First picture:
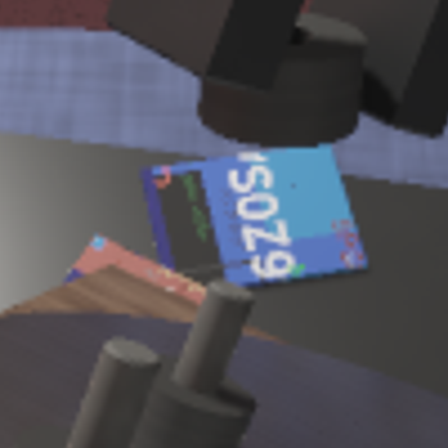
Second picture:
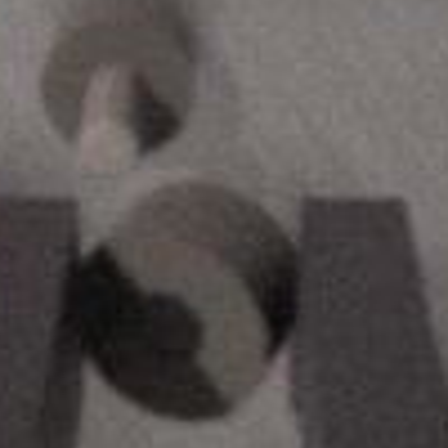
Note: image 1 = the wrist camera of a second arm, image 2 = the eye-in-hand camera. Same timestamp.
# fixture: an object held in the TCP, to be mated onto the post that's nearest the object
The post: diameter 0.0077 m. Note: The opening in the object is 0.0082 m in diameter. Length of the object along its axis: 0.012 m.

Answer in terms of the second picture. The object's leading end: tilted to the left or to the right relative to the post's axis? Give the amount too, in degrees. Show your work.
Leading end at (210, 269)
10 mm back along its center line: (172, 320)
If it were straight, that would be at (209, 327)
The difference has a component of 37.4 px to the left
At about 10.22 px/mm, that's 37.4 / 10.22 = 3.7 mm
Its tail end leans asin(3.7 / 10) = 22° that way, so its leading end points to the right
Answer: 22 degrees right
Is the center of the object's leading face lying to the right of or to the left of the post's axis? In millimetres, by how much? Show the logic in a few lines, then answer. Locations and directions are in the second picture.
Leading end at (210, 269), post at (108, 152)
Gap along the axis ≈ 32.6 mm
Pushed straight on, it lands at (212, 122)
Its miss has a component of 101.3 px to the right
Scale that way ≈ 8.03 px/mm
Offset = 101.3 / 8.03 = 12.6 mm
Answer: 12.6 mm right
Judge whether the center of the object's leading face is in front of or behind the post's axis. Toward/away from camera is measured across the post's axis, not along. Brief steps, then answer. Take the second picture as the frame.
The second picture: leading end at (210, 269), post at (108, 152)
The first picture: leading end at (278, 119), post at (134, 350)
Let g be the gap along the axis, d the offset away from the second picture's camera, and s the offset to the right in the second picture
s ≈ 12.6 mm
In the second picture it looks 10.5 mm out along the axis: 0.49 g + 0.87 d - 0.06 s = 10.5
In the first picture it looks 34.6 mm out along the axis: 0.95 g - 0.26 d + 0.19 s = 34.6
Solving: g = 32.4 mm, d = -5.3 mm
Answer: In front
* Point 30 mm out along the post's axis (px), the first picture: (215, 132)
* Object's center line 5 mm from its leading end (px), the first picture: (280, 82)
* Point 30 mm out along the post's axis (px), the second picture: (88, 290)
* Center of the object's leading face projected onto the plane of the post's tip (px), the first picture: (192, 342)
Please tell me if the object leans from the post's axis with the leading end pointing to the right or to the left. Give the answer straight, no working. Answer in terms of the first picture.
Right
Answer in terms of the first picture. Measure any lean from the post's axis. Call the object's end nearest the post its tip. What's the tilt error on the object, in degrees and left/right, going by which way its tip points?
17° right
